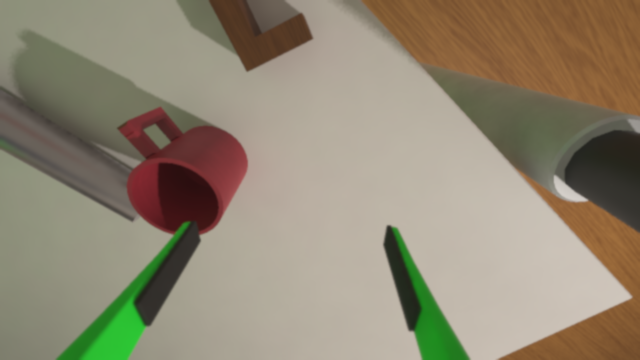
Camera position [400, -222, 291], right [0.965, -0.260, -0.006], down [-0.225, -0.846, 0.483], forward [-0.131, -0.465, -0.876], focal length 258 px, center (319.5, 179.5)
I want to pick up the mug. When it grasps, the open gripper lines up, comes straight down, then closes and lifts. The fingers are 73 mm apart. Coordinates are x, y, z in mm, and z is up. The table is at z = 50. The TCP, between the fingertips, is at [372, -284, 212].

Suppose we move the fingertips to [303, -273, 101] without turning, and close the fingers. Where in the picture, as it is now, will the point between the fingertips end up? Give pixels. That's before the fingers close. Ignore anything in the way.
[218, 145]

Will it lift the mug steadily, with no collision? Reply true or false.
false

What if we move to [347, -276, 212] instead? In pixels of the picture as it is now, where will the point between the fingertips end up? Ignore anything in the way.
[224, 228]

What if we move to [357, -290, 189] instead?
[271, 216]

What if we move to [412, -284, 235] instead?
[413, 257]

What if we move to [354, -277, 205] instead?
[245, 216]
